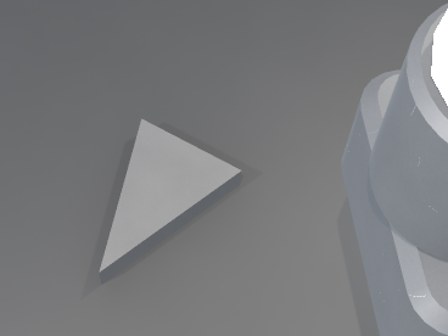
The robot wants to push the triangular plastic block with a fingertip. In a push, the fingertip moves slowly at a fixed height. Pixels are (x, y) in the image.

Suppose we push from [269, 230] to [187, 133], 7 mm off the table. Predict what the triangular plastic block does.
It slides, and turns counterclockwise by about 50° (seen from above).
